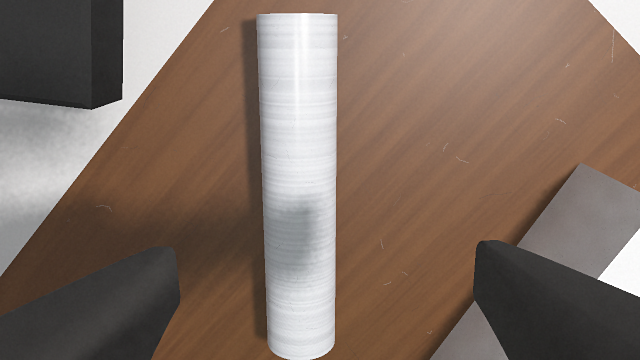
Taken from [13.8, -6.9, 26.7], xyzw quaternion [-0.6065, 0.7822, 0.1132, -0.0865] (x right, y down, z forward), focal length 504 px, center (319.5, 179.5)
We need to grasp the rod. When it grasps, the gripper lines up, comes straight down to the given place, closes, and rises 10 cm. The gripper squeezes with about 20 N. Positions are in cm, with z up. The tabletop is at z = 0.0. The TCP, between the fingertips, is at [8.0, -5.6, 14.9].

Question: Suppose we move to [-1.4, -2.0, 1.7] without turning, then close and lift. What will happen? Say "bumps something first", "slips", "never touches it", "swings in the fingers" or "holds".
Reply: holds
